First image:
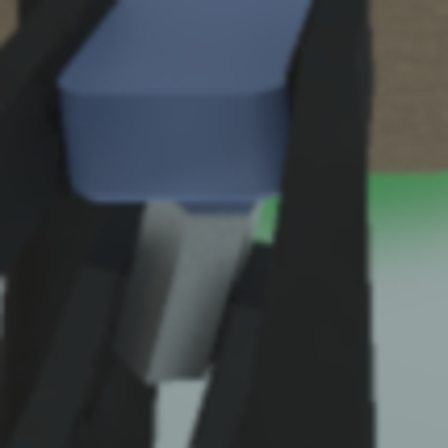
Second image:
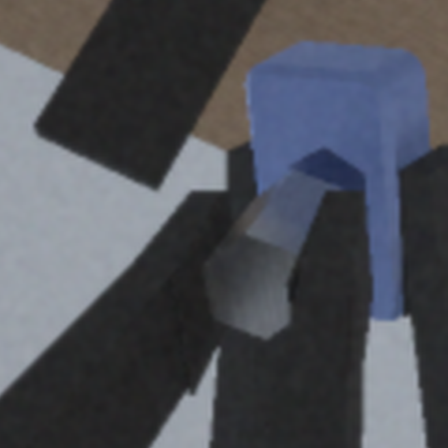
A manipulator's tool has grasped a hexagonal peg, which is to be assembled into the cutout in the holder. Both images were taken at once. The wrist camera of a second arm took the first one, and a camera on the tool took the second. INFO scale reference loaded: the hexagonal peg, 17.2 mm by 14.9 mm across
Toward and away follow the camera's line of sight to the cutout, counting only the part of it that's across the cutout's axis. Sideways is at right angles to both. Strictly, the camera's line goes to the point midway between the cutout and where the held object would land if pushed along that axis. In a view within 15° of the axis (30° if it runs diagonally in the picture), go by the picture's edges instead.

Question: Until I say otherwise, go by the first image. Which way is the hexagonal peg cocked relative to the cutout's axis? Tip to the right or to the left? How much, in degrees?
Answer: 16 degrees right
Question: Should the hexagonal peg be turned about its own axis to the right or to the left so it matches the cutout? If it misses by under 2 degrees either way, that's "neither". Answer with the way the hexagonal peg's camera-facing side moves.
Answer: right
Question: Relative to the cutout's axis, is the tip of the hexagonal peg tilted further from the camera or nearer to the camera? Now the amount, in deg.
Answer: 10 degrees nearer
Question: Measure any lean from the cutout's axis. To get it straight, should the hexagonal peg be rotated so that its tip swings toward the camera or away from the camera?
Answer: Away from the camera
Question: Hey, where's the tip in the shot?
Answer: (211,183)
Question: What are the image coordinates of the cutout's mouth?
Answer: (215,111)
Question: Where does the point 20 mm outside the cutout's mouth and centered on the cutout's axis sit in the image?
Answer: (225,231)
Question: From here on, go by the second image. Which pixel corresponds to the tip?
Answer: (302,216)
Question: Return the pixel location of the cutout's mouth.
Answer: (328,191)
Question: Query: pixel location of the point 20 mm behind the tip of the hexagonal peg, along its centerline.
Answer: (274,258)
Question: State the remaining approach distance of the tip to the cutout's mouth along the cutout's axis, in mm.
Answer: 12 mm
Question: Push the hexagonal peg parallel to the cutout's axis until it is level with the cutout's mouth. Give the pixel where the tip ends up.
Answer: (336,189)
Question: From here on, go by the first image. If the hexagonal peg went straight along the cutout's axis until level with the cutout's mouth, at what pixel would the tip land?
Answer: (205,109)
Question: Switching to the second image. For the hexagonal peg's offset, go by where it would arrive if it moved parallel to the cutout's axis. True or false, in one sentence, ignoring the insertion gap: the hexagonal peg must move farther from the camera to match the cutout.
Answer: True, it must move farther from the camera.
